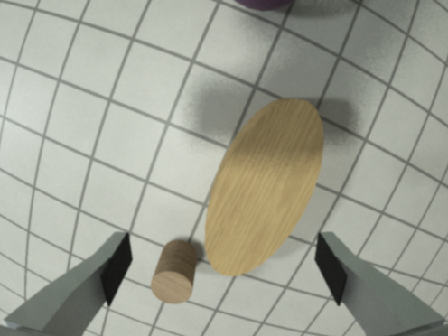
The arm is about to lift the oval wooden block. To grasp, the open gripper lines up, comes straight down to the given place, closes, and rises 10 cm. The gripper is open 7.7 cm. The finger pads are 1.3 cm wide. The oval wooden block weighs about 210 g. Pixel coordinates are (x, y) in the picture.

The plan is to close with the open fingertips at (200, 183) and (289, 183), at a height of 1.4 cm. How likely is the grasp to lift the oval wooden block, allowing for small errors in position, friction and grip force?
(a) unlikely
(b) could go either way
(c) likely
a
